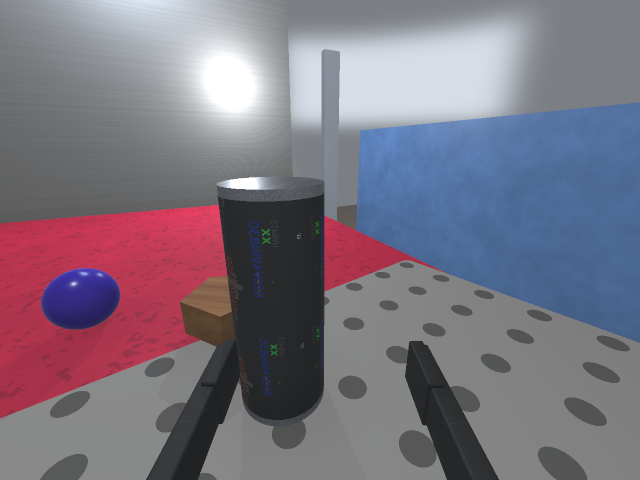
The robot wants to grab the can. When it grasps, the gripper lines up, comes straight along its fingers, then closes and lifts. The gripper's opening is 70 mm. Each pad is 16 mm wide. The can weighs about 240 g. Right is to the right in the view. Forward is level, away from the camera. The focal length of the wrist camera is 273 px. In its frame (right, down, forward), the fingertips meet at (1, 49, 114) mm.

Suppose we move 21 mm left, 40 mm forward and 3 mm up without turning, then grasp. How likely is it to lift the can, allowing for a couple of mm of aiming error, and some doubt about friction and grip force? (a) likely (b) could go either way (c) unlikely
b

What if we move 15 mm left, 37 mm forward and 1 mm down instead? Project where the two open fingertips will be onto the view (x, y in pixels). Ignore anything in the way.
(231, 310) and (359, 311)

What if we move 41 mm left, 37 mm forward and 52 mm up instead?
(165, 215) and (309, 215)

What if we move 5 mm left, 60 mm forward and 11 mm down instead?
(259, 304) and (369, 304)

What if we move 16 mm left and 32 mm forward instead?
(225, 313) and (357, 314)
